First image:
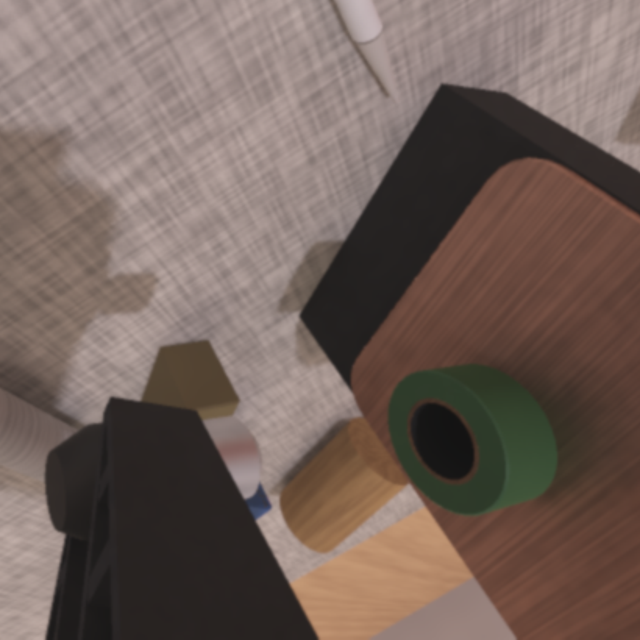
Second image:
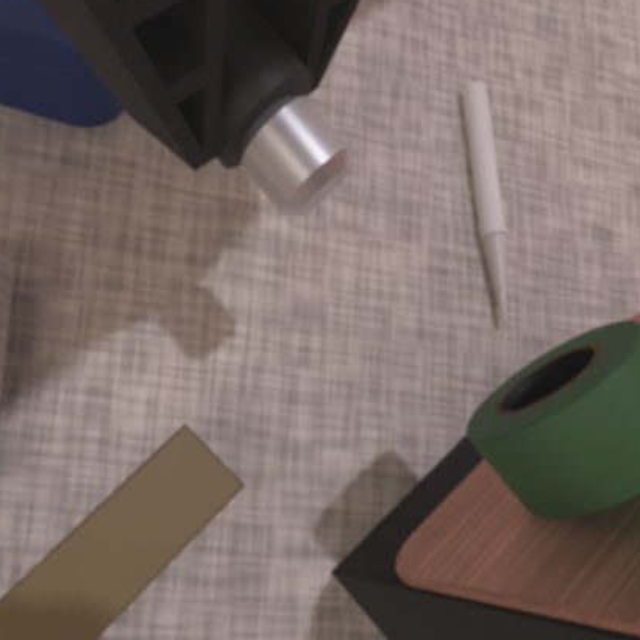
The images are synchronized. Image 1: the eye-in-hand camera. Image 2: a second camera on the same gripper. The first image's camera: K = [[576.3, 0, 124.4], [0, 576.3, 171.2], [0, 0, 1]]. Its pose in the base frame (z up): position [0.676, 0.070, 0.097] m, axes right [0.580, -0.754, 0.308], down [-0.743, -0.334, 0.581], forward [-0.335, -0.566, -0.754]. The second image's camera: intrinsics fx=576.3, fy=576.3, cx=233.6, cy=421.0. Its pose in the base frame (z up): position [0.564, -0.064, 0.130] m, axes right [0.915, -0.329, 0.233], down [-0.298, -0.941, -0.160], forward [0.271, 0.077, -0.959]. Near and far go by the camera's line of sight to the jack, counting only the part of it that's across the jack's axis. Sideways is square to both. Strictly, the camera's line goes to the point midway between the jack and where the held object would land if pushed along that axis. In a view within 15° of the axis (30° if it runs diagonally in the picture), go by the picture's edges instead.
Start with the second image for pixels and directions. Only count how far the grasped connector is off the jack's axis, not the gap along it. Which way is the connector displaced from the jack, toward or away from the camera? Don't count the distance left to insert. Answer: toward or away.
away

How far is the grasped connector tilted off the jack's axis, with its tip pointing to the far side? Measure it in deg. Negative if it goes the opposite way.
0

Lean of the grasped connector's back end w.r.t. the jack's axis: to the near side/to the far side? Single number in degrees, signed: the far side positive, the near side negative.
0

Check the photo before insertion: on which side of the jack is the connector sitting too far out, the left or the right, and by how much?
The left, 7.4 mm

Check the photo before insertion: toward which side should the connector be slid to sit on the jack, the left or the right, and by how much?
The right, 7.4 mm

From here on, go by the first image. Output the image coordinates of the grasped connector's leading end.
(246, 454)

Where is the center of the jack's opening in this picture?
(440, 440)

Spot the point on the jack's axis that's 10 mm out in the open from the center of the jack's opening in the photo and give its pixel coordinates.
(406, 447)

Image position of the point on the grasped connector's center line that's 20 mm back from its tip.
(152, 471)

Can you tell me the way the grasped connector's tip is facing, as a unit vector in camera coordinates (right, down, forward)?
[0.92, 0.04, 0.40]

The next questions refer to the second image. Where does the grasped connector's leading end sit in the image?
(324, 192)

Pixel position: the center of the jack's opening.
(545, 380)

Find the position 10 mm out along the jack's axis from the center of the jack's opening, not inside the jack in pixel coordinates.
(503, 328)

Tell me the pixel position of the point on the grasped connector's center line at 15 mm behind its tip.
(262, 118)

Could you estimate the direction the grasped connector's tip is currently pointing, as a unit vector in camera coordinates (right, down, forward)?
[0.64, 0.77, 0.02]

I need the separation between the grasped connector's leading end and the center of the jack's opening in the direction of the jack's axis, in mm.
43.4

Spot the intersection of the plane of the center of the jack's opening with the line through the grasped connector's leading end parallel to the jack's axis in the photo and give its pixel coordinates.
(498, 405)

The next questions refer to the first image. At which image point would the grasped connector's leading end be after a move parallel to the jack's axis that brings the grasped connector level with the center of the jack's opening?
(408, 423)

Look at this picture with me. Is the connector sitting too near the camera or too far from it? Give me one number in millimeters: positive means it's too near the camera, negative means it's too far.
-6.5 mm

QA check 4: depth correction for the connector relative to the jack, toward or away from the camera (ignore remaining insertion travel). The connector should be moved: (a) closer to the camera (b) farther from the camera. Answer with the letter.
a
